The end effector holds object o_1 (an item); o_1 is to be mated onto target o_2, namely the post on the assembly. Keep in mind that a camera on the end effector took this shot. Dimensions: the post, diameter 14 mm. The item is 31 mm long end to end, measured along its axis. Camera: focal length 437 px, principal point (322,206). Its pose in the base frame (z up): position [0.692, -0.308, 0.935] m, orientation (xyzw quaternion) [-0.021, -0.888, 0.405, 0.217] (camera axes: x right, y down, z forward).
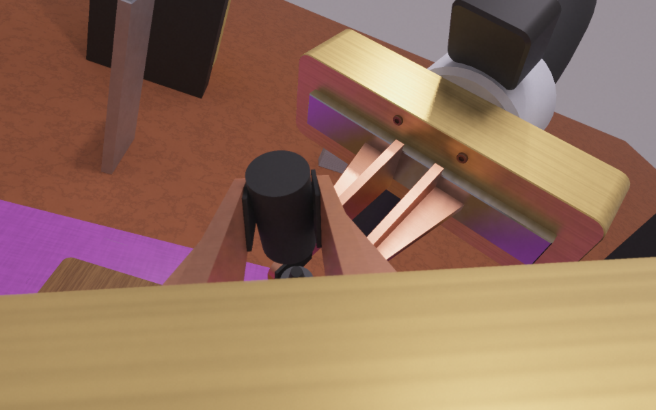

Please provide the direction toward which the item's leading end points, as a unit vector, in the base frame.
[-0.43, -0.10, -0.90]
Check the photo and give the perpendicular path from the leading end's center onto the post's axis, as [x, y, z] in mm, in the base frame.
[-1.7, 0.3, 0.7]
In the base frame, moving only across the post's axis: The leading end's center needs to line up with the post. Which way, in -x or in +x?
-x
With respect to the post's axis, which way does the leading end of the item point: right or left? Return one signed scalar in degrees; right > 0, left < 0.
+3
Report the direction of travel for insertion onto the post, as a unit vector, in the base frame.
[-0.39, -0.23, -0.89]
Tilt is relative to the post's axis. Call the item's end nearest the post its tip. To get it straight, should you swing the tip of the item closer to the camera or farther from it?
farther
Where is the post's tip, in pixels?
(296,271)
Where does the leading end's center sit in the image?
(289,242)
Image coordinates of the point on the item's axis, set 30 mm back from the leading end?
(277,174)
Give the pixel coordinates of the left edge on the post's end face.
(290,271)
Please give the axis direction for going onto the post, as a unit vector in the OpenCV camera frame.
[-0.03, 0.55, 0.83]
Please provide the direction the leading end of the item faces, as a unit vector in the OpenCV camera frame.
[0.04, 0.65, 0.76]
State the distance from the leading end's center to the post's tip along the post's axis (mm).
21 mm
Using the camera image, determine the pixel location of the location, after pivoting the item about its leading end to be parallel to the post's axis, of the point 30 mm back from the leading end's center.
(285,184)
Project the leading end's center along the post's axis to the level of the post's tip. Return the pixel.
(291,271)
